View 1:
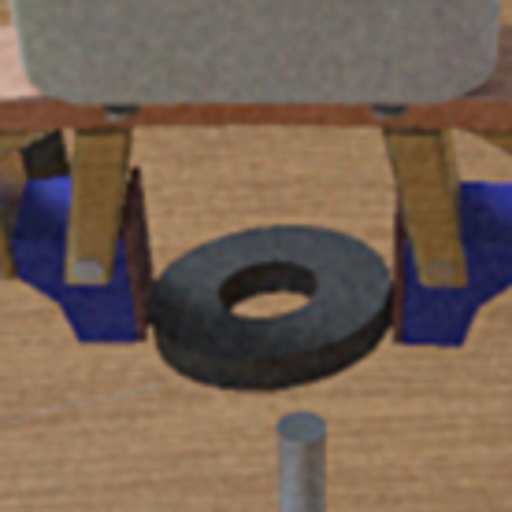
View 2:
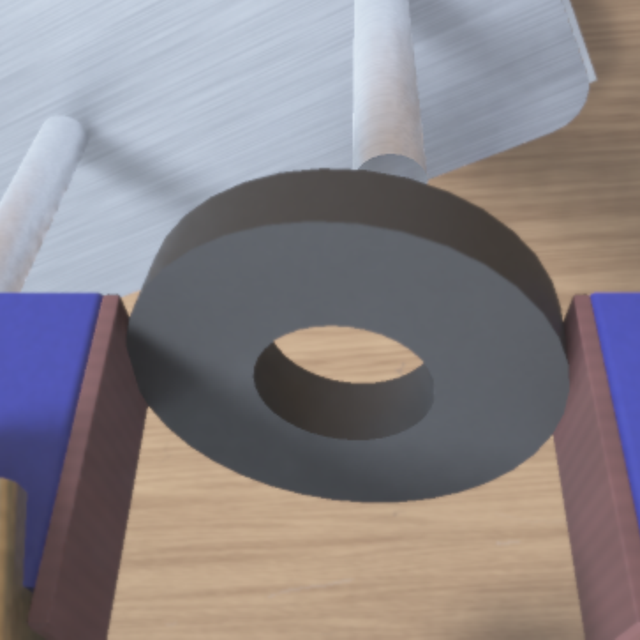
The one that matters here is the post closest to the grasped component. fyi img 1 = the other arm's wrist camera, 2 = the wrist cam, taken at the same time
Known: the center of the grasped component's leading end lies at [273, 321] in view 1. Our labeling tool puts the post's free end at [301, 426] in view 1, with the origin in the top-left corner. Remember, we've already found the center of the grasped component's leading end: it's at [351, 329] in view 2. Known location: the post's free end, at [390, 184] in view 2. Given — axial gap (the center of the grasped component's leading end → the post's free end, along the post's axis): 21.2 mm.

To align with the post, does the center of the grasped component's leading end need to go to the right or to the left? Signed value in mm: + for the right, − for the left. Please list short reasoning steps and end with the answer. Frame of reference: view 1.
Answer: Leading end at [273, 321], post at [301, 426]
Gap along the axis ≈ 21.2 mm
Pushed straight on, it lands at [275, 426]
Its miss has a component of 25.2 px to the left
Scale that way ≈ 6.12 px/mm
Offset = 25.2 / 6.12 = 4.1 mm
Final answer: 4.1
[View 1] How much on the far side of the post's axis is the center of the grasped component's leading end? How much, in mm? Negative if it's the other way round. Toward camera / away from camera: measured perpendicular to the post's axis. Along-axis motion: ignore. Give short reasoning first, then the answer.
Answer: View 1: leading end at [273, 321], post at [301, 426]
View 2: leading end at [351, 329], post at [390, 184]
Let g be the gap along the axis, d the offset away from view 1's camera, and s the offset to the right in view 1
s ≈ -4.1 mm
In view 1 it looks 16.7 mm out along the axis: 0.79 g + 0.62 d + 0.01 s = 16.7
In view 2 it looks 13.0 mm out along the axis: 0.62 g - 0.79 d + 0.01 s = 13.0
Solving: g = 21.1 mm, d = 0.1 mm
Final answer: 0.1
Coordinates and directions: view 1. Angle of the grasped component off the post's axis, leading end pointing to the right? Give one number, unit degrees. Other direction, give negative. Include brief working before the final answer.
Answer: Leading end at [273, 321]
10 mm back along its center line: [265, 268]
If it were straight, that would be at [271, 268]
The difference has a component of 6.7 px to the left
At about 6.64 px/mm, that's 6.7 / 6.64 = 1.0 mm
Its tail end leans asin(1.0 / 10) = 6° that way, so its leading end points to the right
Final answer: 6
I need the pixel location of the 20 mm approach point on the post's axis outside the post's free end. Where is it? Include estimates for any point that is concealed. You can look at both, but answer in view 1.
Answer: [299, 327]
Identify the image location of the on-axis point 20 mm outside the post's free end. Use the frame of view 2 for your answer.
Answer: [396, 318]
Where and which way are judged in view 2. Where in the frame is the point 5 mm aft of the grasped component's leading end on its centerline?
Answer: [345, 374]
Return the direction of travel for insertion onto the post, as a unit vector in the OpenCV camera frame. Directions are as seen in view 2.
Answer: [0.00, -0.65, 0.76]
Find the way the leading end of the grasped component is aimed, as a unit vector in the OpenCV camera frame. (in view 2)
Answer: [0.10, -0.65, 0.75]
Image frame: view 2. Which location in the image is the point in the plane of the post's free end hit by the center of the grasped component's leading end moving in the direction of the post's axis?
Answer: [353, 185]
